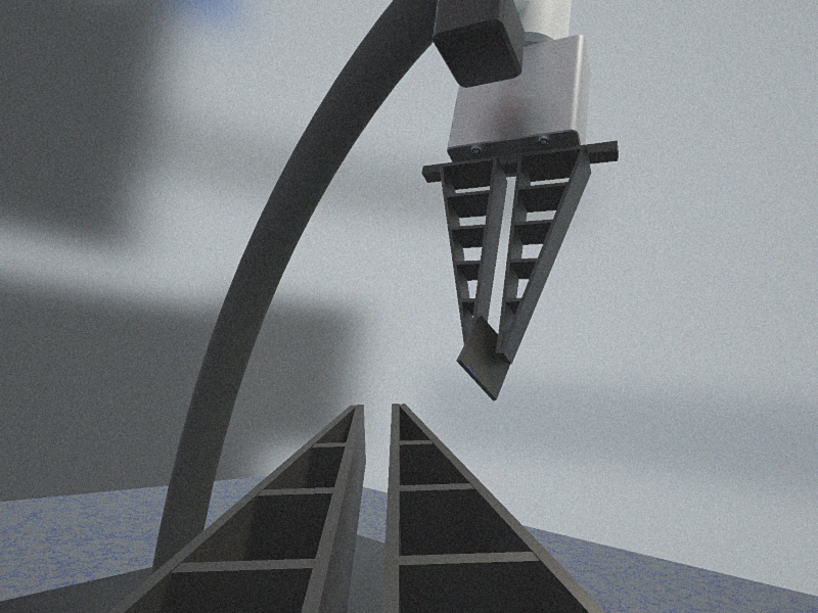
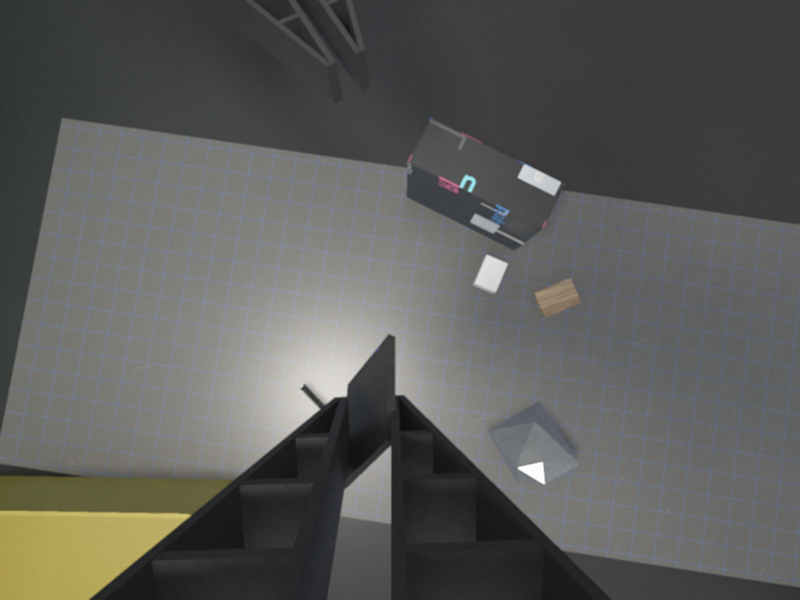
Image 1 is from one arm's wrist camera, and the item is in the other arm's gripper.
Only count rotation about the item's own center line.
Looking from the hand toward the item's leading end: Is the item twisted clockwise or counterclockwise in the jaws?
clockwise
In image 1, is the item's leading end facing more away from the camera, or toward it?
toward
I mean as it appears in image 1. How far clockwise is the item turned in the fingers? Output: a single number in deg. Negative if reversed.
-31
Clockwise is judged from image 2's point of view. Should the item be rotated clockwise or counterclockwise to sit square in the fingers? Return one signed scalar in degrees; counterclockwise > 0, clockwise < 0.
31
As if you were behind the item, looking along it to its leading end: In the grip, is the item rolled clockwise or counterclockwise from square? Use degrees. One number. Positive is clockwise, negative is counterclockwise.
31
